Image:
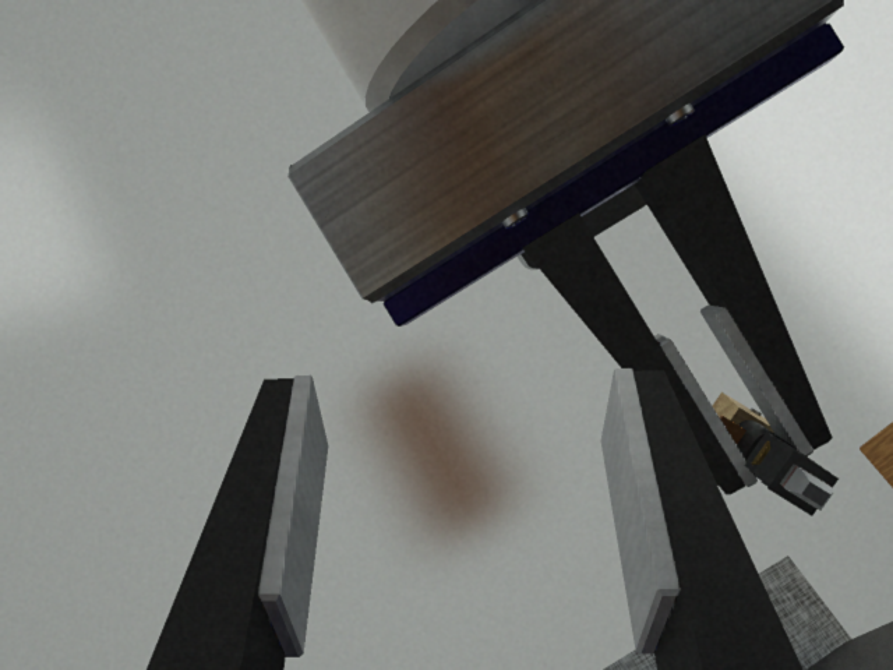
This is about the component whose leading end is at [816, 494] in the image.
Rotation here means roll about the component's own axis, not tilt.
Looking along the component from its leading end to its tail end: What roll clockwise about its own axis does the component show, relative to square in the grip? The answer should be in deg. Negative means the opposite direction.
-27
